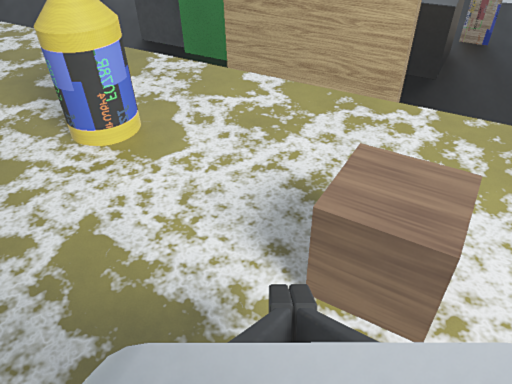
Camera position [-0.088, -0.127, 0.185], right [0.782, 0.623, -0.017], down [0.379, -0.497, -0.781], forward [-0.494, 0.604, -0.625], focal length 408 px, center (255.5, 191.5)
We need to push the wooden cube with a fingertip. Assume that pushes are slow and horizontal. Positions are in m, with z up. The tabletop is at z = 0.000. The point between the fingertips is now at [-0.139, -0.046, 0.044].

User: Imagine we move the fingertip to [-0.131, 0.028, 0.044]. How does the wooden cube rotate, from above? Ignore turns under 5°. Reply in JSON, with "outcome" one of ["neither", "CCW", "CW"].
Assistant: {"outcome": "neither"}
